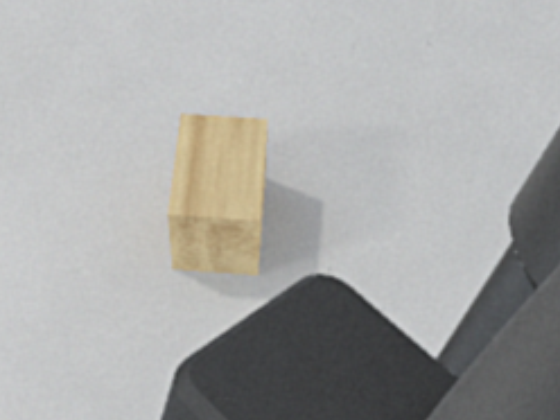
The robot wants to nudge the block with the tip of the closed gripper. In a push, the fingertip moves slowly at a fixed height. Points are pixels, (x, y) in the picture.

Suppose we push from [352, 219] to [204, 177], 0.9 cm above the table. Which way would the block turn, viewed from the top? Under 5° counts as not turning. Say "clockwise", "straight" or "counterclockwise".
counterclockwise
